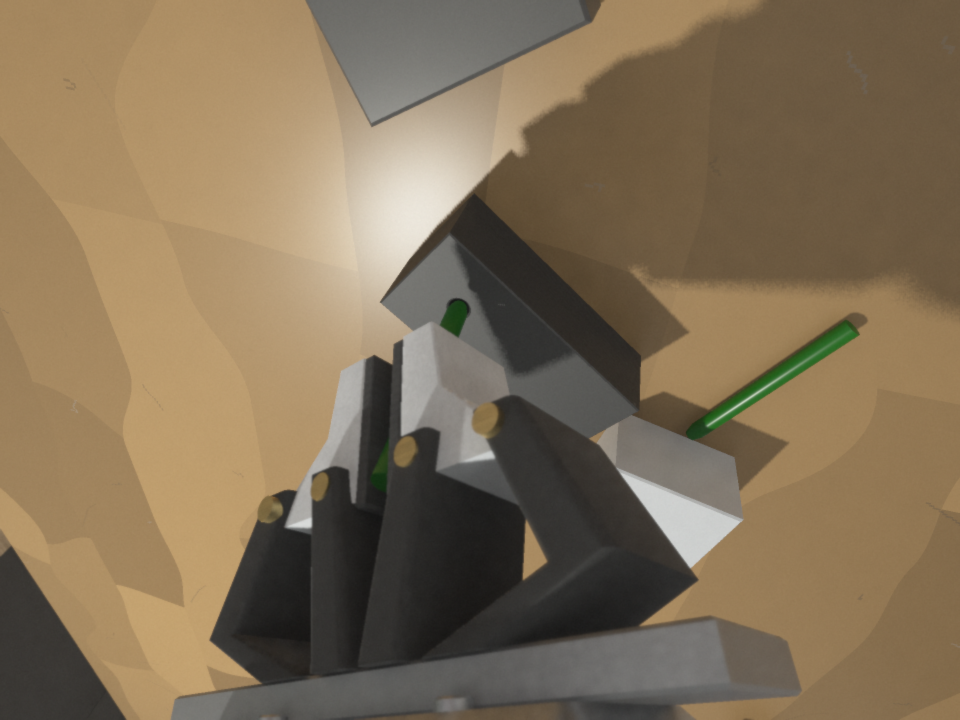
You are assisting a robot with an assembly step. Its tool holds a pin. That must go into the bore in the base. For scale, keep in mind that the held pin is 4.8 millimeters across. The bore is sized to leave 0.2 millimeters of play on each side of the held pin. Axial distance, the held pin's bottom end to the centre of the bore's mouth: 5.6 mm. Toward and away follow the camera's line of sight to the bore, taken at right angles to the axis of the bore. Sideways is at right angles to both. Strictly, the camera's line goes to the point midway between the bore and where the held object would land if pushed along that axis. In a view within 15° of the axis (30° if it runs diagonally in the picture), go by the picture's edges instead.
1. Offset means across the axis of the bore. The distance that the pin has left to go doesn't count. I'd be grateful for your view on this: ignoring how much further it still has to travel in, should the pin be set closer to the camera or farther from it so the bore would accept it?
farther
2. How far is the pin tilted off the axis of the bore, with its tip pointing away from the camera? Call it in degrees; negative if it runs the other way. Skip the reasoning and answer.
0
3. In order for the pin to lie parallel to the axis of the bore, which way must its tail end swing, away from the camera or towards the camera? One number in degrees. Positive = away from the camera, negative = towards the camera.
0
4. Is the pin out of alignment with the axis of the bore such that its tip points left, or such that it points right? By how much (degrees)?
2° left
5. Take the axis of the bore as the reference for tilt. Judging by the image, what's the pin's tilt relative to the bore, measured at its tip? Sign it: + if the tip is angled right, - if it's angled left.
-2°
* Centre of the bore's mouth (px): (458, 308)
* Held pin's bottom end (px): (459, 306)
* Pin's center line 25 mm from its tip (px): (429, 376)
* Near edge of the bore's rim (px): (462, 300)
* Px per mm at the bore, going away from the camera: 3.4
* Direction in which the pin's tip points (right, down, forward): [0.21, -0.61, 0.77]
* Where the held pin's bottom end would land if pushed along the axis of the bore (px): (465, 294)
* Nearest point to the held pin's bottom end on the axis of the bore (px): (452, 321)
